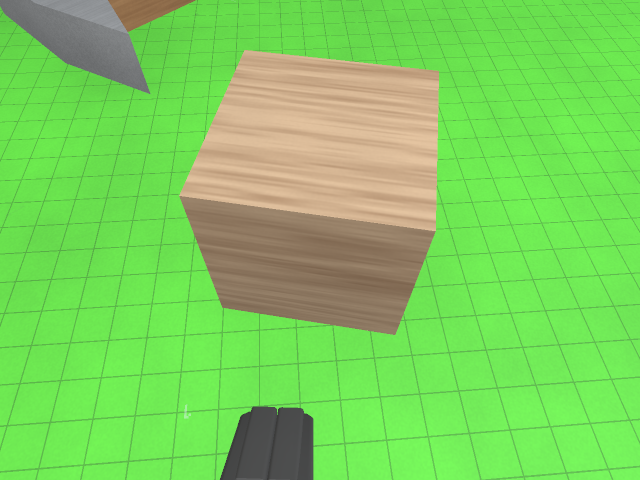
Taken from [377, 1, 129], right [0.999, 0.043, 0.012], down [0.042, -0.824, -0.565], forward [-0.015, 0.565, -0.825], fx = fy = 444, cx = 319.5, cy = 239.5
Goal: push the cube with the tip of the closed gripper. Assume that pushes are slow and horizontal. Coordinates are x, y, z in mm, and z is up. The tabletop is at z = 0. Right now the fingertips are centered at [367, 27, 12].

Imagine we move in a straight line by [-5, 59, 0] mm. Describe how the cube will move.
It slides, and turns clockwise by about 20° (seen from above).
